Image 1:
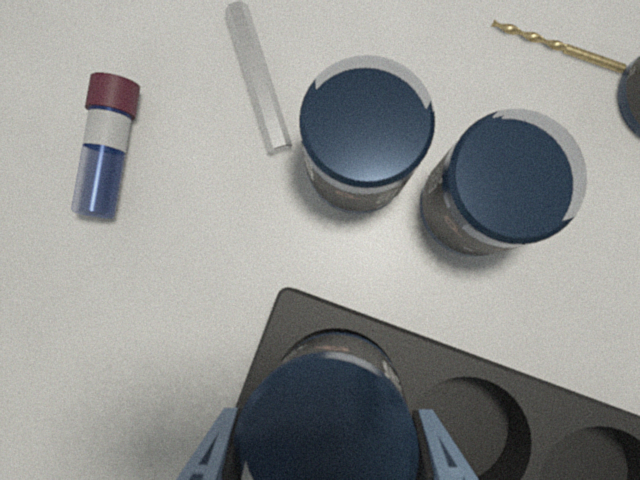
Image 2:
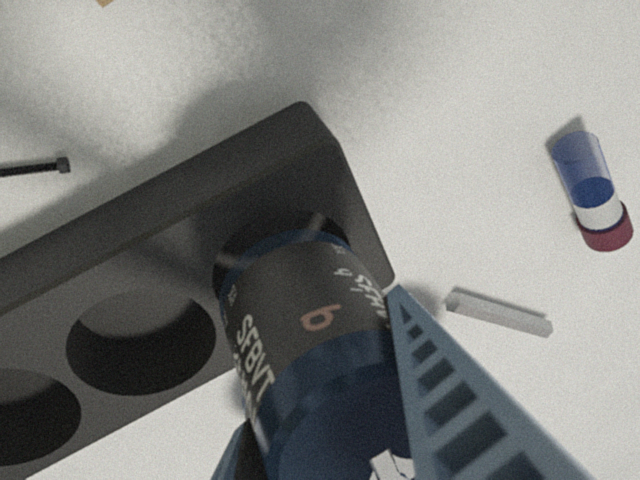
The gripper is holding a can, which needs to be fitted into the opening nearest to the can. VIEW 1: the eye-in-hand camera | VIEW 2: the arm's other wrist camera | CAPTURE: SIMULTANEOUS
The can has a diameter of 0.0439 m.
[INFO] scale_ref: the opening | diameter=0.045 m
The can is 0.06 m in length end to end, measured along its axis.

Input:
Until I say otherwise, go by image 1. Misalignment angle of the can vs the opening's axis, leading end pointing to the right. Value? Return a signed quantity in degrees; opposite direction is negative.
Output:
3.9
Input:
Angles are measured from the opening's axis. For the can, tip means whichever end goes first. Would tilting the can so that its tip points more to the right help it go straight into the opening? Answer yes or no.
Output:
no
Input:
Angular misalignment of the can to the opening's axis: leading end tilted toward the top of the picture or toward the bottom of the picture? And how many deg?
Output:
Up, 2.3 deg
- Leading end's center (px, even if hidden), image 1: (337, 396)
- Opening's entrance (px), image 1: (336, 391)
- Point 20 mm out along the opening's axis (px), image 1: (336, 402)
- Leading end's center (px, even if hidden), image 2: (291, 290)
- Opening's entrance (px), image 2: (284, 271)
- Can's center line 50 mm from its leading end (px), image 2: (352, 413)
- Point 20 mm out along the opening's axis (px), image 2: (301, 313)
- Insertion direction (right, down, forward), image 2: [-0.30, -0.55, 0.78]
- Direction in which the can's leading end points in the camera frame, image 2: [-0.32, -0.49, 0.81]
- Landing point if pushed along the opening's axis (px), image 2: (283, 271)
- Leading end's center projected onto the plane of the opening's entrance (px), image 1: (336, 391)
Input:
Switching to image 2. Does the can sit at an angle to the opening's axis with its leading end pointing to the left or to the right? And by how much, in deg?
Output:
Left, 2.4 deg
